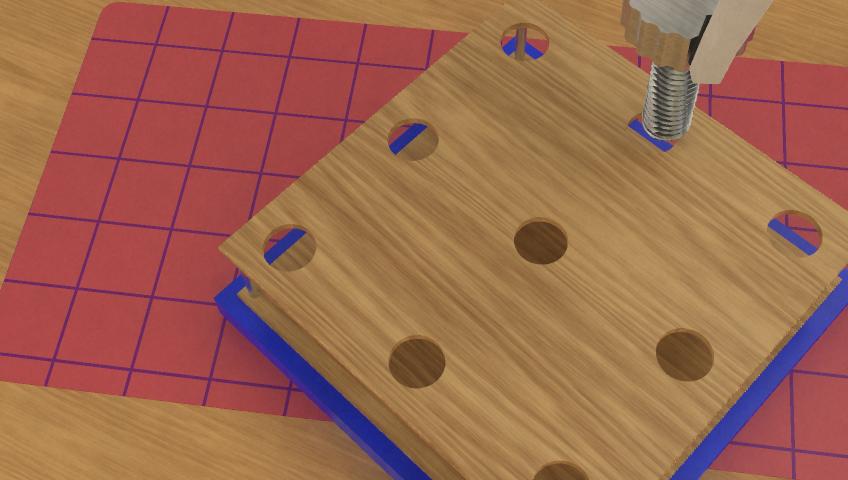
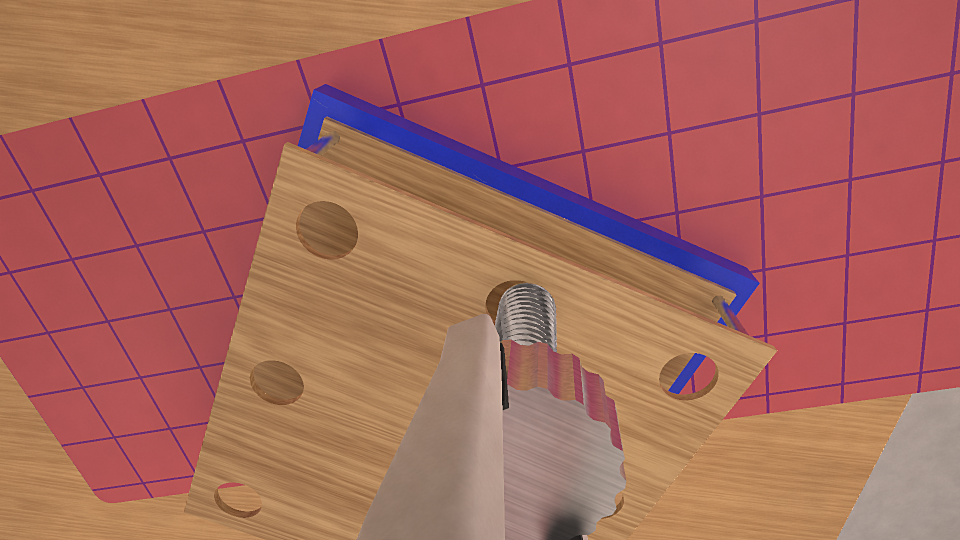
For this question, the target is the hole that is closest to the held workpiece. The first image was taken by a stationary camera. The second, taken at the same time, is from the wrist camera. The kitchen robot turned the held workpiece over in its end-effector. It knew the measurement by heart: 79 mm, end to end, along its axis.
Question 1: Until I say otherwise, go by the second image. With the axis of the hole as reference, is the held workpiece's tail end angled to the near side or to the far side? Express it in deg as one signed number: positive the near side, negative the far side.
1
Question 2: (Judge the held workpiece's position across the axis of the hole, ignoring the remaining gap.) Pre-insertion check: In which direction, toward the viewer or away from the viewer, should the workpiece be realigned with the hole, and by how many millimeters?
Away from the viewer, 3 mm
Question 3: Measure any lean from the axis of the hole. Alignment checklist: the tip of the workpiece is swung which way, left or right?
right
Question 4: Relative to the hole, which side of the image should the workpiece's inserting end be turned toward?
Left
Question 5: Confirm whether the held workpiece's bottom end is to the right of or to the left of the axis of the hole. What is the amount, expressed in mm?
right, 4 mm
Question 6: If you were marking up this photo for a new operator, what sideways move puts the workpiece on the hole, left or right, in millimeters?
Left, 4 mm
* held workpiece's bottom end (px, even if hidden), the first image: (665, 123)
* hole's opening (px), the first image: (652, 132)
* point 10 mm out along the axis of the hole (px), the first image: (656, 118)
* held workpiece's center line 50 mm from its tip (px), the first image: (682, 42)
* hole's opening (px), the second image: (515, 307)
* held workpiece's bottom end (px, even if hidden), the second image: (527, 306)
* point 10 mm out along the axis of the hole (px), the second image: (515, 321)
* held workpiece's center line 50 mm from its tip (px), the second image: (521, 394)
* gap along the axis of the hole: 5 mm
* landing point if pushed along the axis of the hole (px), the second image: (526, 300)
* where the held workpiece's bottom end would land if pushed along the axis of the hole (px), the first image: (663, 129)
